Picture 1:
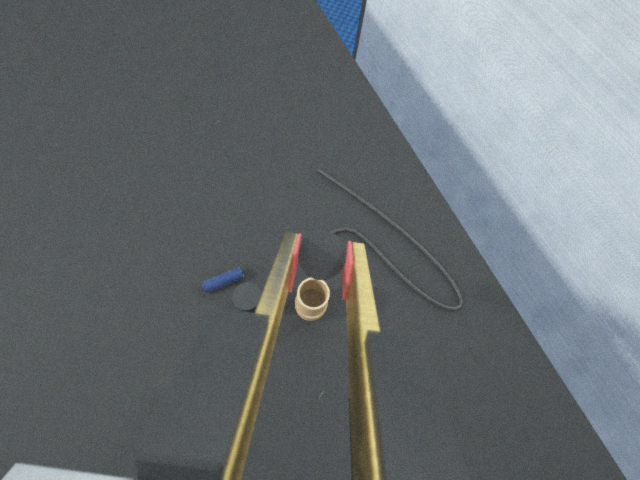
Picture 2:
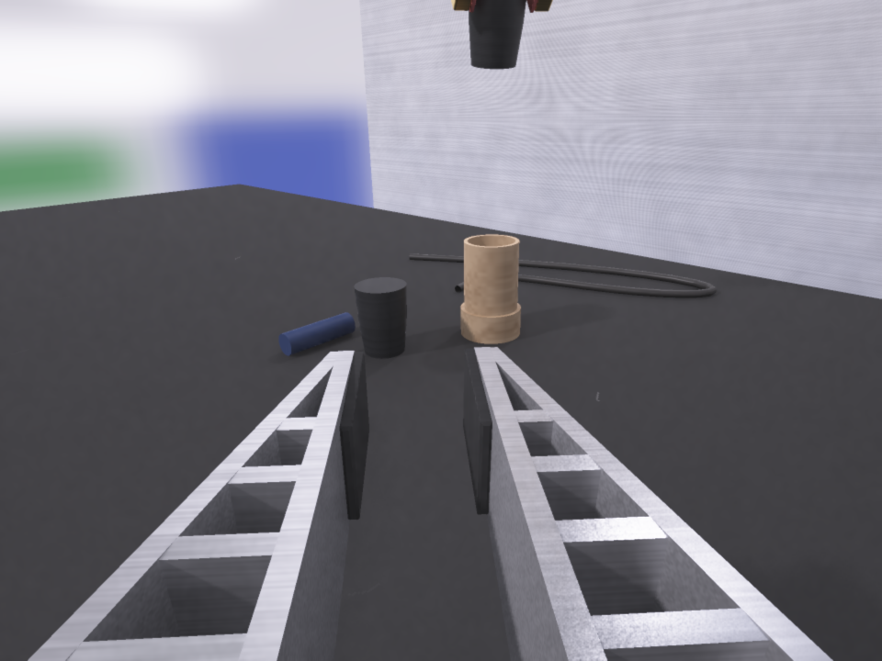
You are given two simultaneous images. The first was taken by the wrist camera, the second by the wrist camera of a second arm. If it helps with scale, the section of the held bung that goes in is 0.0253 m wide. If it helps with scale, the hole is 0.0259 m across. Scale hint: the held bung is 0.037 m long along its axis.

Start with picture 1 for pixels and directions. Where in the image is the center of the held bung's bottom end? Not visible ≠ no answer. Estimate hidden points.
[320, 262]

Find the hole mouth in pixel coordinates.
[313, 293]

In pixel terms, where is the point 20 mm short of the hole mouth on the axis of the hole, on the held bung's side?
[314, 287]

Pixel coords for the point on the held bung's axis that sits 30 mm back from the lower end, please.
[321, 256]

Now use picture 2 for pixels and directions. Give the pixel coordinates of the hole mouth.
[491, 240]

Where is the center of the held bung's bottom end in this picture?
[493, 65]

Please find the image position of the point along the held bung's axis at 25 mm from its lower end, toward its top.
[497, 4]

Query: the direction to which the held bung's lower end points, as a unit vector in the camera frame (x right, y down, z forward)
[-0.01, 0.83, 0.56]

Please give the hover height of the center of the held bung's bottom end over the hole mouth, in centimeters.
8.49 cm

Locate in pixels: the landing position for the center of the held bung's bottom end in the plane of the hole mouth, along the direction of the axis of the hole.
[491, 240]

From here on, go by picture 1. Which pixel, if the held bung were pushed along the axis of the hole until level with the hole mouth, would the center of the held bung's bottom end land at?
[313, 292]

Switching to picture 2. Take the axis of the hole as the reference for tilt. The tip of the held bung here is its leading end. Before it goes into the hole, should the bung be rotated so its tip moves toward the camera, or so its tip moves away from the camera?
It should be rotated so its tip moves toward the camera.

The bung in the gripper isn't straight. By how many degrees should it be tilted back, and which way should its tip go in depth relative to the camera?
12°, tip toward the camera

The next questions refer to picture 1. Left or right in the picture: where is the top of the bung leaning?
Left

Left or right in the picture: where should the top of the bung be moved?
Right
